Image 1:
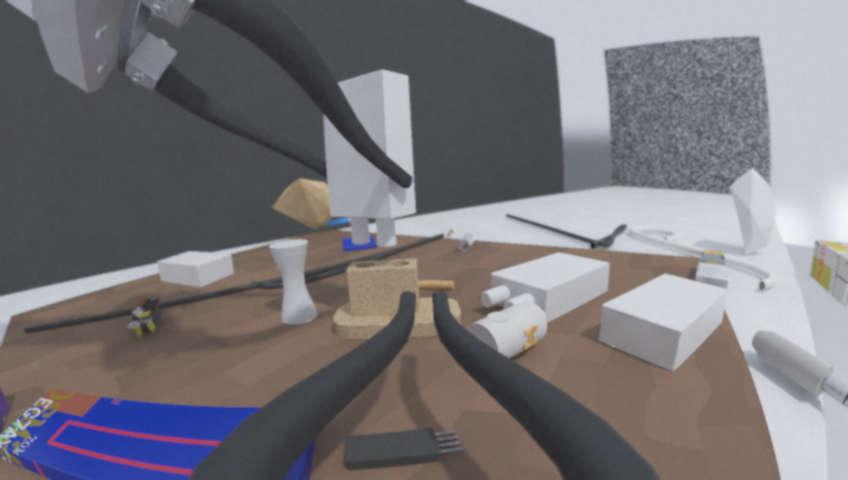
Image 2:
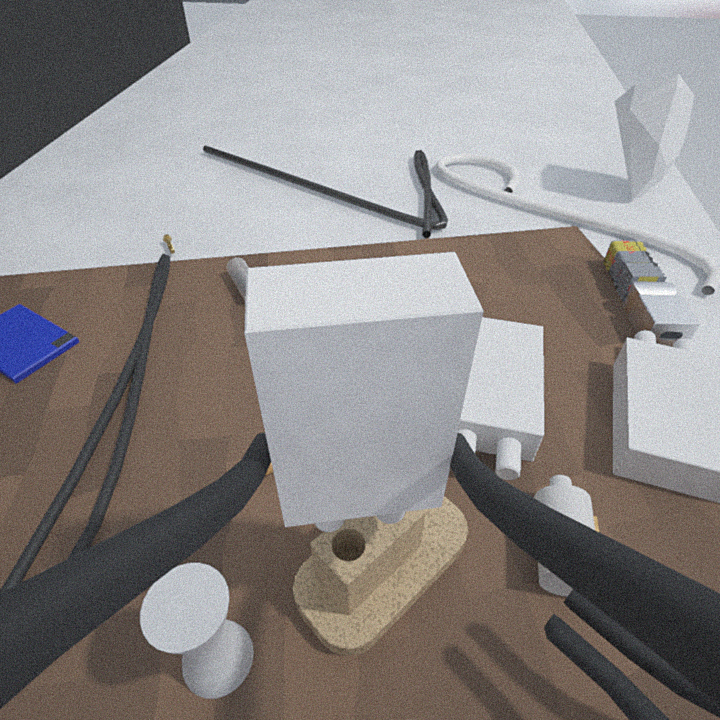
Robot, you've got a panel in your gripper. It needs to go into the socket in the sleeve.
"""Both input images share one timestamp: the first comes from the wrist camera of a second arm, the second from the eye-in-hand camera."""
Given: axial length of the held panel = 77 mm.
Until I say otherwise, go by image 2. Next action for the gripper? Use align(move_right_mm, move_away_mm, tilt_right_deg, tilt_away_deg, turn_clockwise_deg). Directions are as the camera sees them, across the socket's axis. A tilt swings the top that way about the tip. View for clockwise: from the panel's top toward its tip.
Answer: align(3.0, 1.8, 0, 0, -35)
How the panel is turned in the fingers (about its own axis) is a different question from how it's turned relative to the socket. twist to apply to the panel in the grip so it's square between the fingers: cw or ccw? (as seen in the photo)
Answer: cw
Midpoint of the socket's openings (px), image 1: (382, 264)
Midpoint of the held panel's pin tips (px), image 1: (373, 244)
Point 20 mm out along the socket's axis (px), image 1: (379, 223)
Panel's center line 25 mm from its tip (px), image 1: (369, 191)
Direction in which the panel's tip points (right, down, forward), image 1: [0.05, 0.98, 0.20]
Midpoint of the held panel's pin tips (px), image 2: (359, 514)
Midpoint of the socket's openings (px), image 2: (369, 525)
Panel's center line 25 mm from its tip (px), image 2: (359, 462)
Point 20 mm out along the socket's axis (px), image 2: (370, 489)
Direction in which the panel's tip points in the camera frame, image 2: [0.00, 0.71, 0.70]
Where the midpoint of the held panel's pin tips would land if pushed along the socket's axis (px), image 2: (359, 531)
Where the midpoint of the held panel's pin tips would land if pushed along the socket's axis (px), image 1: (375, 264)
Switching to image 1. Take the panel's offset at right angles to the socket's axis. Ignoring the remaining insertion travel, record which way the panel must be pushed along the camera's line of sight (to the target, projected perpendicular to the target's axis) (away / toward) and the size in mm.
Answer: Toward, 1.2 mm
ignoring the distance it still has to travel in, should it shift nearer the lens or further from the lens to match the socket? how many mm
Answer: nearer the lens, 1.2 mm
